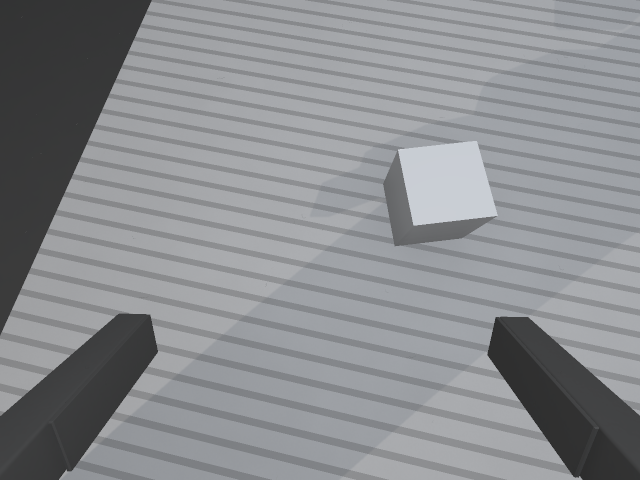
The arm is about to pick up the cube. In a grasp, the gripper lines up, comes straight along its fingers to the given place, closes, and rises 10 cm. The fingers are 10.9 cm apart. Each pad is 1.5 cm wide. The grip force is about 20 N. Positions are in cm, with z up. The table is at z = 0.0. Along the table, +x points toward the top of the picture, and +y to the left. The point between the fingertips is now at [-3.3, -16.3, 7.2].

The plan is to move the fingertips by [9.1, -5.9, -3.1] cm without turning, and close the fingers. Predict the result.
It's held firmly, and lifts cleanly.

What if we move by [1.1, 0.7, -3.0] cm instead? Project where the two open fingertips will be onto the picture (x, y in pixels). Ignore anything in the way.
[177, 305] and [434, 307]

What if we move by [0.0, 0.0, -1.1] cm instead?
[170, 332] and [475, 335]
